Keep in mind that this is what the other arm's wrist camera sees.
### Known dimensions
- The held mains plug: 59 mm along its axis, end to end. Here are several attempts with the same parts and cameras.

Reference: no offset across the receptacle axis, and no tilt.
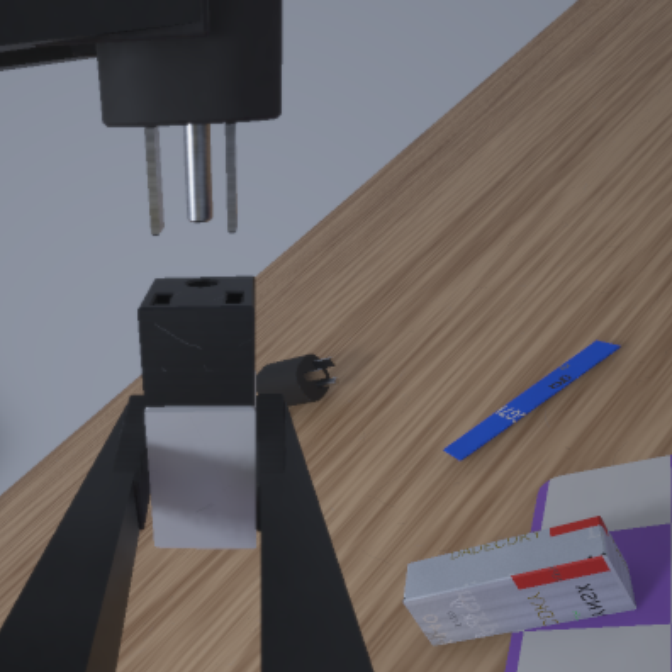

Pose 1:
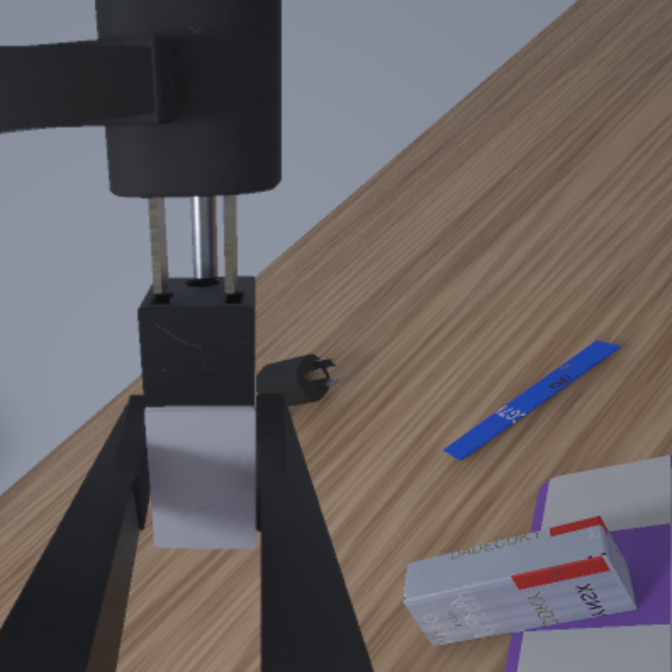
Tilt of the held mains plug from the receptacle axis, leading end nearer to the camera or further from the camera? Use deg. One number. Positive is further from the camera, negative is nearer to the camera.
-1.4
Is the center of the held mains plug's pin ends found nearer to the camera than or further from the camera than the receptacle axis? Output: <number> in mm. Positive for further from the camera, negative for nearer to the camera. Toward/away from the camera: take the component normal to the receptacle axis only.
2.7
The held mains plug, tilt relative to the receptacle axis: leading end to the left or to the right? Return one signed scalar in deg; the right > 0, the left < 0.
0.0
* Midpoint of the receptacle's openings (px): (199, 290)
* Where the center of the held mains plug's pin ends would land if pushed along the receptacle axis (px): (201, 286)

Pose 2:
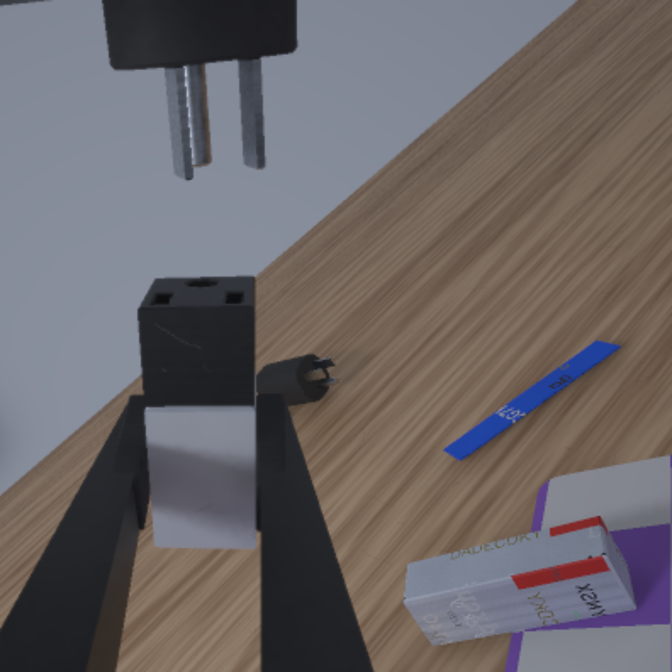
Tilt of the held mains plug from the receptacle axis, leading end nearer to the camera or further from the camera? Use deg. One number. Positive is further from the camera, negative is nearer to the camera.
3.4
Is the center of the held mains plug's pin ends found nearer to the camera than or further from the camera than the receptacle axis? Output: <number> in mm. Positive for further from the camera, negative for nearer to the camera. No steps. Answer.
4.0
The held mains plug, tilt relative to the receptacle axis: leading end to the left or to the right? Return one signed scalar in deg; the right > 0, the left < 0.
2.6
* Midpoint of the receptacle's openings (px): (199, 290)
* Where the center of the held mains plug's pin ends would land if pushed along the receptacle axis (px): (213, 284)
